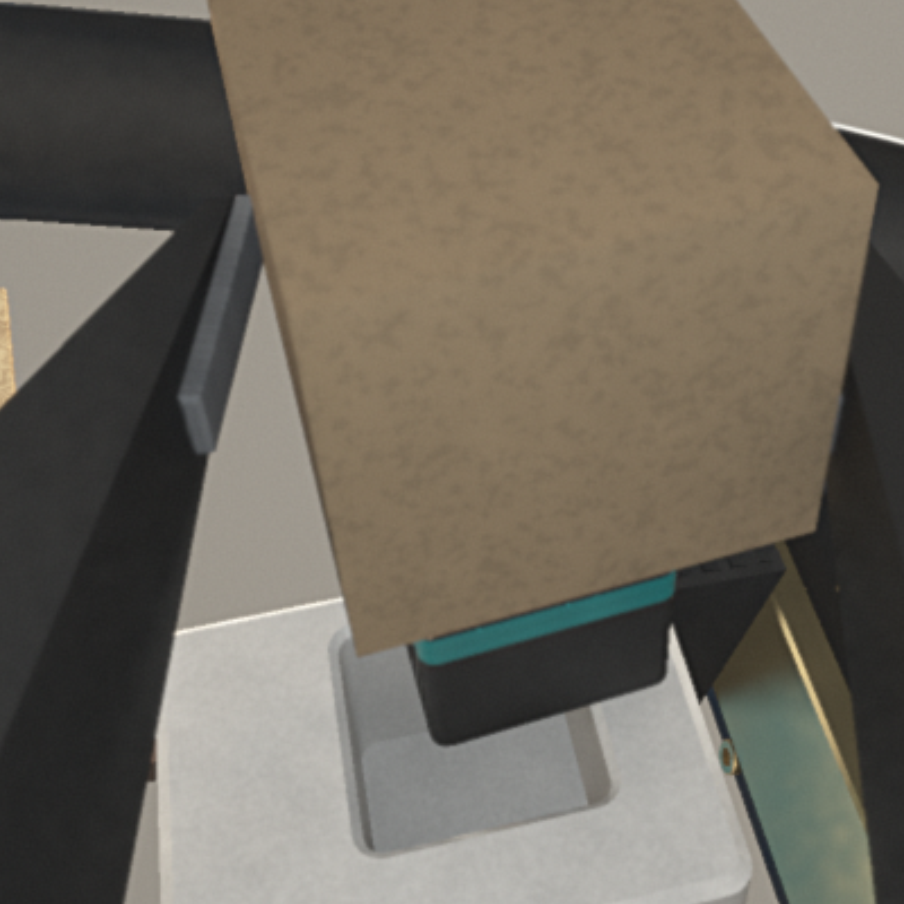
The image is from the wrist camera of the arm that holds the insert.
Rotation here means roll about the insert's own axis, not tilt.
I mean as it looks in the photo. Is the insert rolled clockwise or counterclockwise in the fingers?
counterclockwise
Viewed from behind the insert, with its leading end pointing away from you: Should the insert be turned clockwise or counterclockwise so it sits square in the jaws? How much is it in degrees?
18° clockwise
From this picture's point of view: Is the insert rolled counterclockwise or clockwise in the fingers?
counterclockwise
